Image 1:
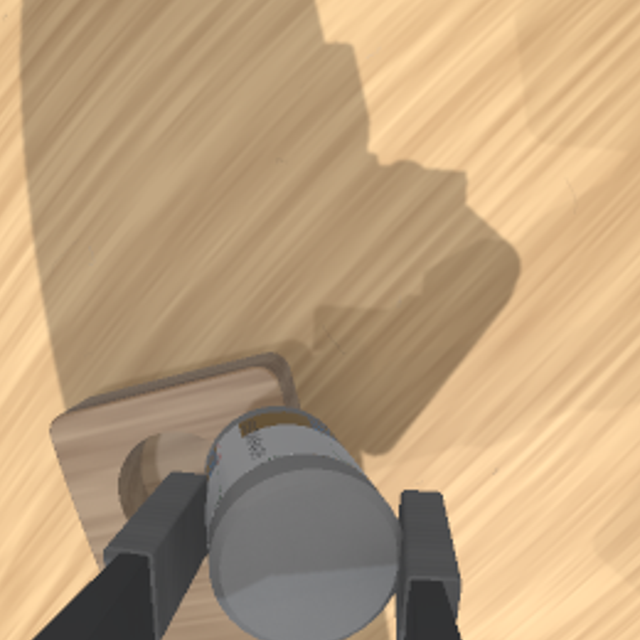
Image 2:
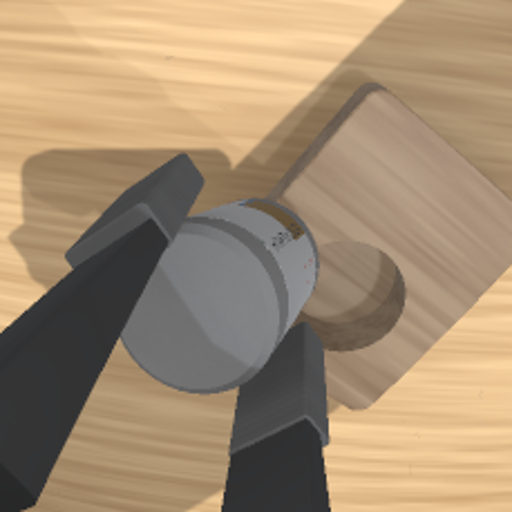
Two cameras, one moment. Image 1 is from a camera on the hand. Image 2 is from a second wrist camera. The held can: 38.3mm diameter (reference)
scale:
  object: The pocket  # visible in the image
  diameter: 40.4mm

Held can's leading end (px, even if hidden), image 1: (274, 473)
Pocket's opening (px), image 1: (181, 497)
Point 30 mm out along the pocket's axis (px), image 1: (149, 540)
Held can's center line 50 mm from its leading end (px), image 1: (303, 548)
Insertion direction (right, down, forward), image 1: [0.02, -0.23, 0.97]
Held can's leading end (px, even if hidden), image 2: (257, 261)
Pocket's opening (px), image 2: (344, 298)
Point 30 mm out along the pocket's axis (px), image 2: (352, 344)
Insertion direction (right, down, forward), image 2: [0.01, -0.22, 0.98]
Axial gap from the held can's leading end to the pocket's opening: 9.7 mm
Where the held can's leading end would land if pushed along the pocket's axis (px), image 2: (258, 249)
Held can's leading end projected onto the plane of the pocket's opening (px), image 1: (280, 462)
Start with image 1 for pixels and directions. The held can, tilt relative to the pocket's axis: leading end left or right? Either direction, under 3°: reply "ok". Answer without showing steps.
Left
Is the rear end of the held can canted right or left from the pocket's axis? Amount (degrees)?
Right, 15.2°
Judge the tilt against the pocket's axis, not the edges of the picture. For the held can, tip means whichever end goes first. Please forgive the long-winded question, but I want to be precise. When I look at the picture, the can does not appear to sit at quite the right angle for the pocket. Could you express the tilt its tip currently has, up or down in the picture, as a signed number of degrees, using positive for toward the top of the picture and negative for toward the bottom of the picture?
-2.1°
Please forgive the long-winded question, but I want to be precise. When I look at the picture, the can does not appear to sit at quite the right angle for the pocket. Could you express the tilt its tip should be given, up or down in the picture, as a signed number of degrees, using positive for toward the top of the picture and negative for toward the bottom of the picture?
+2.1°
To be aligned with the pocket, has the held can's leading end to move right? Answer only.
No
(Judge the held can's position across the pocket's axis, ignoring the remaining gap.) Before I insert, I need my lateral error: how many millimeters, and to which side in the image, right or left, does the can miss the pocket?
30.2 mm, right
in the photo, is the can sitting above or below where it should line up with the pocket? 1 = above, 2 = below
1
